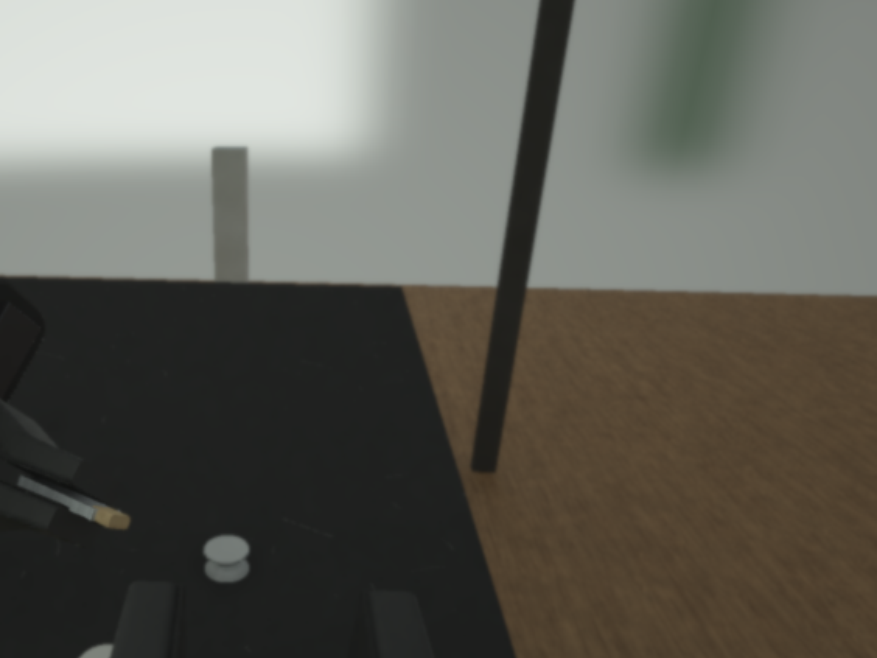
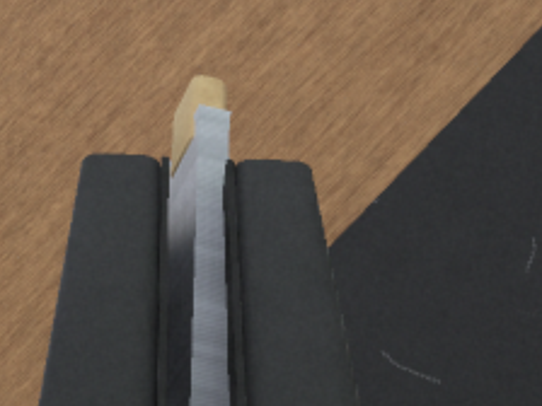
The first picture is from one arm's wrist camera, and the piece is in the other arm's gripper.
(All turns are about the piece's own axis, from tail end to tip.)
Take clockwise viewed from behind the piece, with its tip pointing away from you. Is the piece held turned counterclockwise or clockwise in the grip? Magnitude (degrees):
clockwise, 14°
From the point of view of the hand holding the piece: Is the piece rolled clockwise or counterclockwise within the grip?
clockwise
